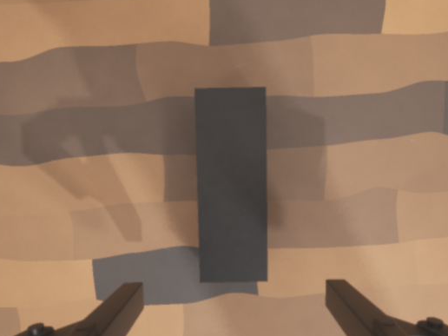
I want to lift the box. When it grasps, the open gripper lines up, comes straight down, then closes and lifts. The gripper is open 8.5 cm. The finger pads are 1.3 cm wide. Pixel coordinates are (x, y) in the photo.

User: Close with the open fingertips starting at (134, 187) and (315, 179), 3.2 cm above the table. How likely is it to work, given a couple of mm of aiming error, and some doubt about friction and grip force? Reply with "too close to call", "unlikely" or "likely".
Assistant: unlikely
